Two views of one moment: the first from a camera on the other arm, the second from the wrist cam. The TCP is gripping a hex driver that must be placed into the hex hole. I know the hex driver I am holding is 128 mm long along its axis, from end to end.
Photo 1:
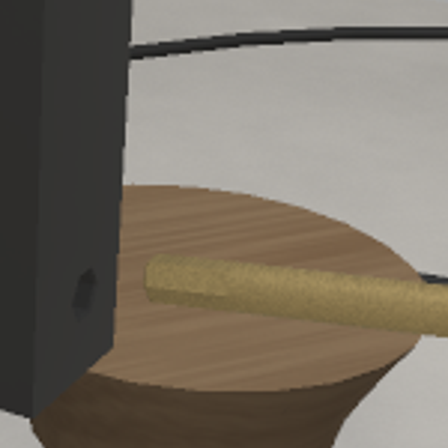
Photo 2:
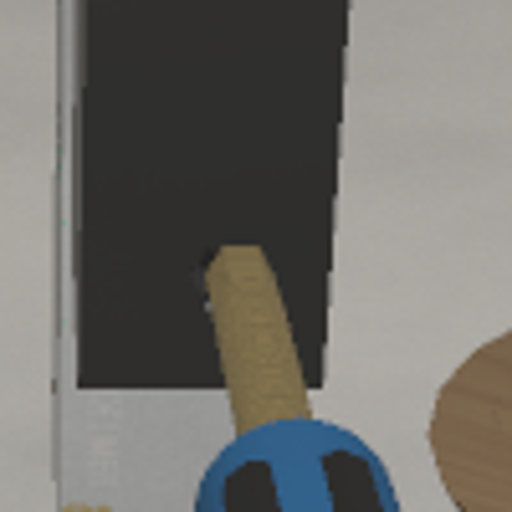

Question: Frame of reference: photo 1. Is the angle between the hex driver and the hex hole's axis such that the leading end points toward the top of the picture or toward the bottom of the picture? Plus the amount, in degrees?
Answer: 7.5 degrees down

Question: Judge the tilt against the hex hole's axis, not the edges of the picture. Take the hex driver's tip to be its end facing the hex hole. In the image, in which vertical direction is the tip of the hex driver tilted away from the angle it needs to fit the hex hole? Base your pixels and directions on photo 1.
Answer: Down

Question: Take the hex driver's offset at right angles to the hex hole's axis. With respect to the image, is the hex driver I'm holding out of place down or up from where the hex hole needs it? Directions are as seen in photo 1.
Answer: up

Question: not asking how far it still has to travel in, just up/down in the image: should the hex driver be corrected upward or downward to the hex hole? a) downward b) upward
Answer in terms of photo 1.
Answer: a

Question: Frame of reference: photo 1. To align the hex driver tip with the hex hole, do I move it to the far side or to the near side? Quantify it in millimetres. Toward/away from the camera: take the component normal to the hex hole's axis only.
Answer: 1 mm to the far side

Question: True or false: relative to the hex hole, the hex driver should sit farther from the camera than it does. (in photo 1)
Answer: True

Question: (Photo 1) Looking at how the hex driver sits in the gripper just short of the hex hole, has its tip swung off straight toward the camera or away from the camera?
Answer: Its tip has swung 4.0° away from the camera.

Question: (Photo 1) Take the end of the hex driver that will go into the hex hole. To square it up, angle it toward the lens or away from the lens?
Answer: Toward the lens
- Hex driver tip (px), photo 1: [151, 277]
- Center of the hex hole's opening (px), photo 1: [84, 294]
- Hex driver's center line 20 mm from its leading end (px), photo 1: [321, 297]
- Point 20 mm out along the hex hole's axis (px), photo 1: [248, 339]
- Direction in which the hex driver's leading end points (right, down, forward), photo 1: [-0.95, -0.16, 0.28]
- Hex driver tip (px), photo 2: [239, 272]
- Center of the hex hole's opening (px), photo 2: [225, 277]
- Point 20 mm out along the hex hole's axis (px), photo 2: [241, 387]
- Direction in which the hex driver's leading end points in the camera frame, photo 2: [0.00, -0.45, 0.90]
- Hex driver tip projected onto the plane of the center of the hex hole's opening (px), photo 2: [233, 232]
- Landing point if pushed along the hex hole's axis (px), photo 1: [88, 260]

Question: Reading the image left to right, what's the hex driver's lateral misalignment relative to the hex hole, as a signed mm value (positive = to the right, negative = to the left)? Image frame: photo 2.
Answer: +1 mm

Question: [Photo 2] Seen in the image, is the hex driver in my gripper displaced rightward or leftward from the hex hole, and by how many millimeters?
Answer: Rightward, 1 mm
